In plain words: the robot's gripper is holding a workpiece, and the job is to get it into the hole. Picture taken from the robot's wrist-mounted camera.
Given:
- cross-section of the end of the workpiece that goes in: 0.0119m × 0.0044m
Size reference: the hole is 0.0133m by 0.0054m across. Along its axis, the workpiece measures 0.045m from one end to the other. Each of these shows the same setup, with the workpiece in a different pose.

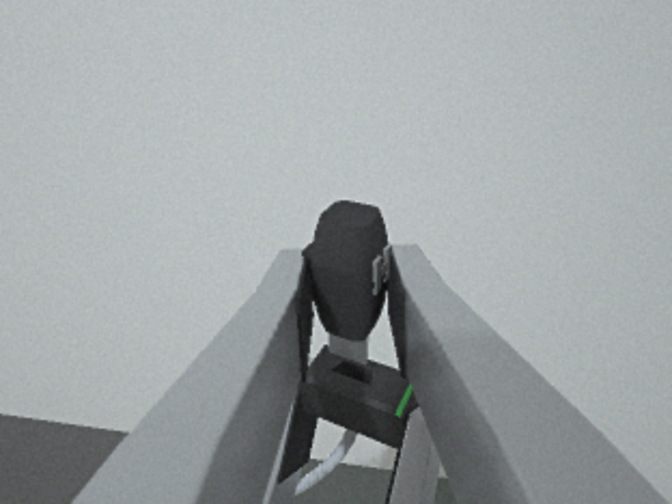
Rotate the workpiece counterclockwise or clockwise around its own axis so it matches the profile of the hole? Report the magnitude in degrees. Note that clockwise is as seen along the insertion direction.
clockwise, 0.3°
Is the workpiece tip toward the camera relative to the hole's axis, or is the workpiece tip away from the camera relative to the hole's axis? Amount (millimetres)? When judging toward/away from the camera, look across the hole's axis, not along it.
toward, 1.5 mm
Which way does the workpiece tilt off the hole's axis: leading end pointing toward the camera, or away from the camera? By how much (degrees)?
toward, 2.8°
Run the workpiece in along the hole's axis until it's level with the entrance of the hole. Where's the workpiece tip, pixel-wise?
(352, 375)
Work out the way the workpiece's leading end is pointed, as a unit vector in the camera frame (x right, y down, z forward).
[0.03, 0.85, 0.53]

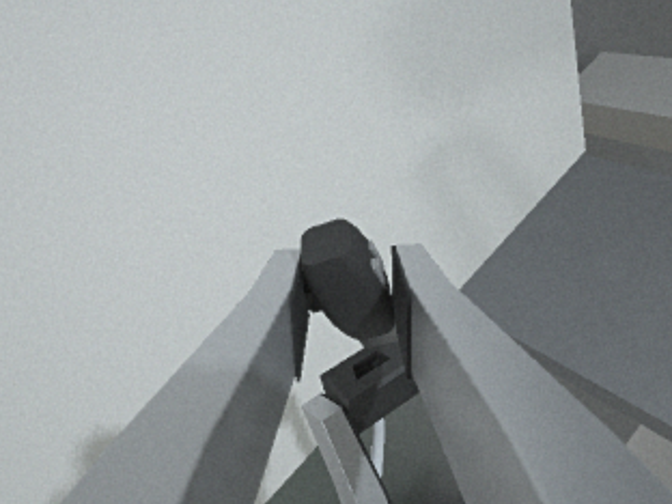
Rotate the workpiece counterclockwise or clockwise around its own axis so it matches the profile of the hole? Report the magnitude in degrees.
counterclockwise, 32.8°
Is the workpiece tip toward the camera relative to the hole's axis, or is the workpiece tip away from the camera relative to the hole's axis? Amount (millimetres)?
toward, 1.9 mm
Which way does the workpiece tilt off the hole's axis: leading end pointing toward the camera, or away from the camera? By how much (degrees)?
away, 8.4°
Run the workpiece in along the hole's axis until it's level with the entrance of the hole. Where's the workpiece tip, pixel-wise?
(387, 365)
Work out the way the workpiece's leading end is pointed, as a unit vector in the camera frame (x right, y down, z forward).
[0.38, 0.61, 0.69]

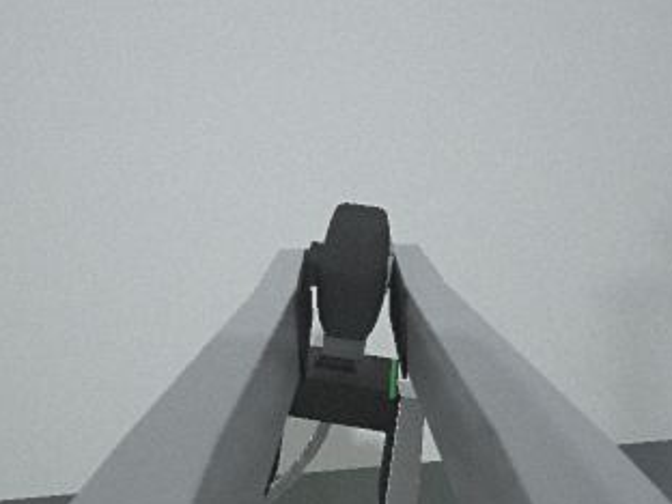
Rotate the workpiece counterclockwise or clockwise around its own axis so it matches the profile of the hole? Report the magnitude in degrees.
counterclockwise, 0.3°
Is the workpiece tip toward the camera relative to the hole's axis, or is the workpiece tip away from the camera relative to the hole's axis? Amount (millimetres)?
toward, 1.5 mm
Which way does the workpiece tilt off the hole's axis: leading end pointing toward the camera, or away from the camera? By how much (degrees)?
away, 1.6°
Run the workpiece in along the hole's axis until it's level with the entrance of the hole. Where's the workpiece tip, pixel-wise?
(341, 368)
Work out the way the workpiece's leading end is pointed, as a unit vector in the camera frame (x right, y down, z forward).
[-0.07, 0.82, 0.57]

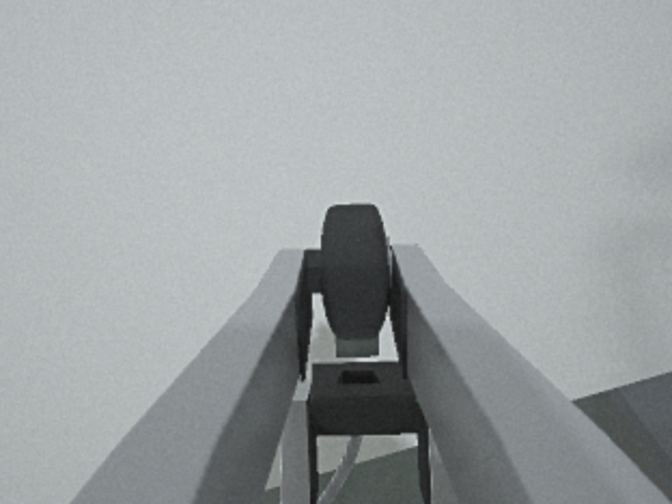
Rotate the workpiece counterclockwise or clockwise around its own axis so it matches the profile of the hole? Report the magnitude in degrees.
0.0°
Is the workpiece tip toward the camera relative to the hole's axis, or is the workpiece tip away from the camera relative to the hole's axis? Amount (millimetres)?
0.0 mm
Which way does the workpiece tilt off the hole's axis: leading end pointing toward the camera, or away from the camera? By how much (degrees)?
0.0°
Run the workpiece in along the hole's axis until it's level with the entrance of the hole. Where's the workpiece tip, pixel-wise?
(358, 377)
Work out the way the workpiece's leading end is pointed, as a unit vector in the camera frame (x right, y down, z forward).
[0.06, 0.82, 0.57]

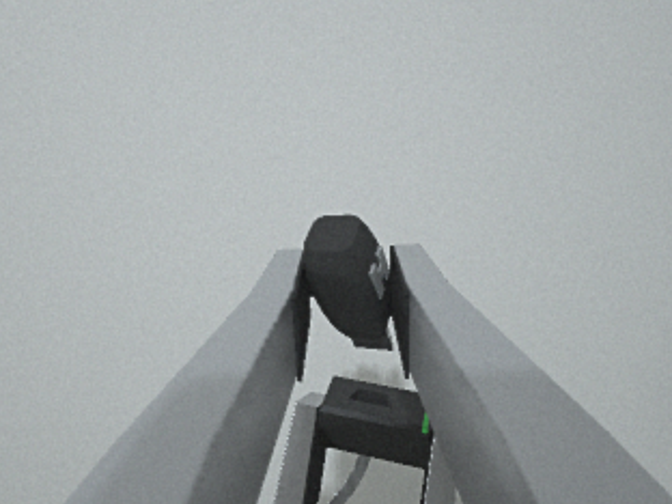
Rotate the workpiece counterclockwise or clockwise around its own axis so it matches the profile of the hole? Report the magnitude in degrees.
counterclockwise, 4.6°
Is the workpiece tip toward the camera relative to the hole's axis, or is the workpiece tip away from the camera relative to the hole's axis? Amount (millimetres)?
away, 2.3 mm
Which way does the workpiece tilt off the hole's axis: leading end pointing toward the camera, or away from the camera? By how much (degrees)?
away, 17.0°
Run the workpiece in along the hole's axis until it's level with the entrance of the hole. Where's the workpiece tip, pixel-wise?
(373, 391)
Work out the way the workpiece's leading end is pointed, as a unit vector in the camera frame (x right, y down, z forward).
[0.29, 0.69, 0.67]

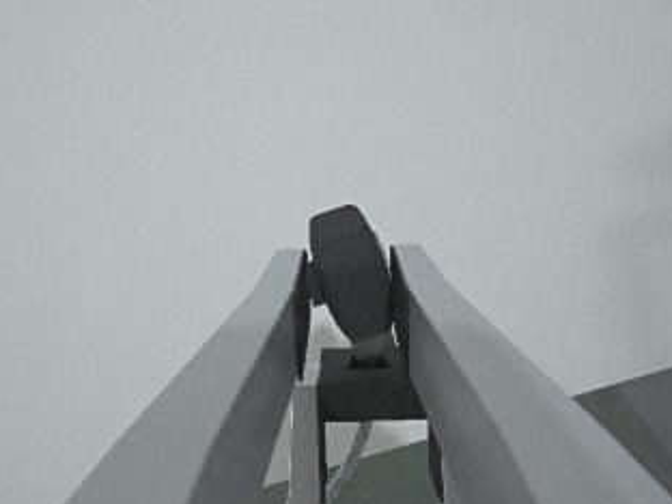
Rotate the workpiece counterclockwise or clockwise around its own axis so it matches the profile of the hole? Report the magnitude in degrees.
clockwise, 11.0°
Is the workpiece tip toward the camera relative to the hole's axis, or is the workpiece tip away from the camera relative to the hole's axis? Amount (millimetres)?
away, 0.3 mm
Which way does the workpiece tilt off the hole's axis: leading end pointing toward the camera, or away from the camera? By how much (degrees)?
away, 2.7°
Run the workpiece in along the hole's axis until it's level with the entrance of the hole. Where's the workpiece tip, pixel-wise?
(374, 361)
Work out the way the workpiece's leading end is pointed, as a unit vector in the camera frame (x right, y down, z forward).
[0.26, 0.77, 0.58]

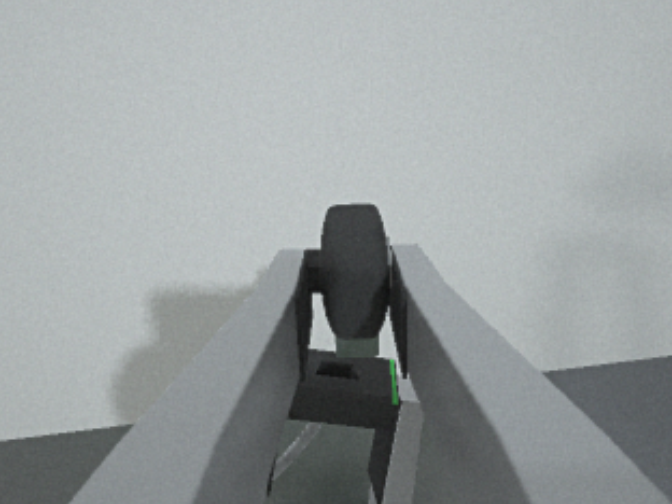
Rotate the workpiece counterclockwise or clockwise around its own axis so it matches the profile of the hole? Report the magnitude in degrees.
0.0°
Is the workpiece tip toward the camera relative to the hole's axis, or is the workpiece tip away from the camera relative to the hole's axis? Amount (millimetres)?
away, 1.4 mm
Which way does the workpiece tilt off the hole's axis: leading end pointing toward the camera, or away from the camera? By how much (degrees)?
toward, 3.7°
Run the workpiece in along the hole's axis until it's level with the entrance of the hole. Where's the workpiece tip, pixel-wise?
(350, 370)
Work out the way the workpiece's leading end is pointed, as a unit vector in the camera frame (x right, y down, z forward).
[0.06, 0.82, 0.57]

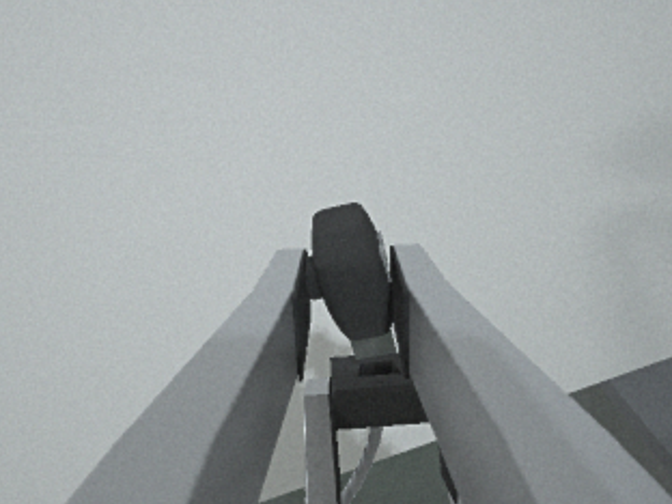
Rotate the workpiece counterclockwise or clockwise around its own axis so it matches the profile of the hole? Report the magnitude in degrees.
counterclockwise, 2.7°
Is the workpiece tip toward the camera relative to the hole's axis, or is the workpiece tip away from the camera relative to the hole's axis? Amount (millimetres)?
toward, 2.3 mm
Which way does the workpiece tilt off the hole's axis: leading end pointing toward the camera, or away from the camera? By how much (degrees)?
away, 0.7°
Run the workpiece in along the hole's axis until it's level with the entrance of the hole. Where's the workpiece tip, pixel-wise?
(376, 373)
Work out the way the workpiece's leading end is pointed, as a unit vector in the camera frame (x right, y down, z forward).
[0.26, 0.80, 0.54]
